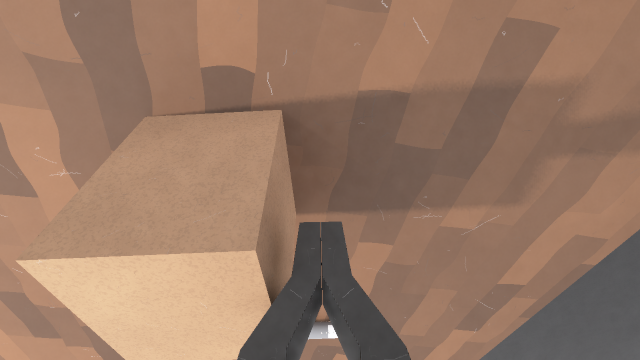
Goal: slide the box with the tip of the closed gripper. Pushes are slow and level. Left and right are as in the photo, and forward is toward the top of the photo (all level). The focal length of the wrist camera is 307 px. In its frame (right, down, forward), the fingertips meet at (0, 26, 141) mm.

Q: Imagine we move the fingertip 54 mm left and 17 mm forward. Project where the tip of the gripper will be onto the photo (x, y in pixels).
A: (191, 211)

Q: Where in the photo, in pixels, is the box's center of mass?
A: (210, 228)

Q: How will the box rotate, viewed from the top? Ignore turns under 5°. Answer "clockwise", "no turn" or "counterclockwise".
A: counterclockwise

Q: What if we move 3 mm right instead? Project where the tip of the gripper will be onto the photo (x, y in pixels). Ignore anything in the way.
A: (326, 237)

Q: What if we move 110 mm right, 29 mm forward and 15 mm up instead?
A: (626, 214)
